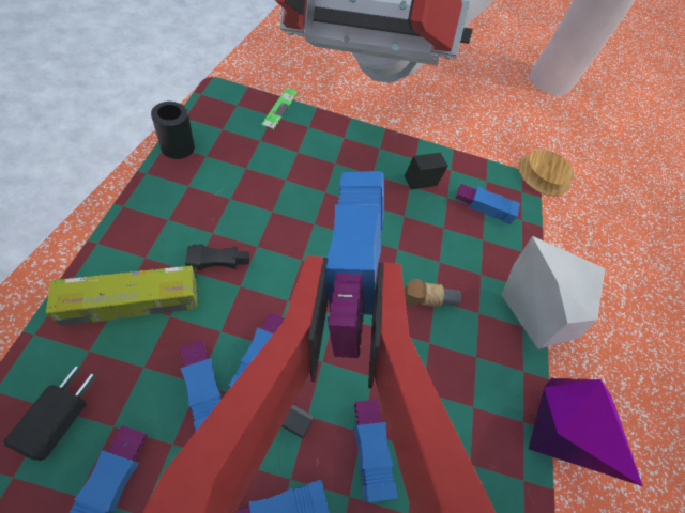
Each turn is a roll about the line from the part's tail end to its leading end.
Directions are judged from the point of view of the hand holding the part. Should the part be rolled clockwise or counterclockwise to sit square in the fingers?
Clockwise
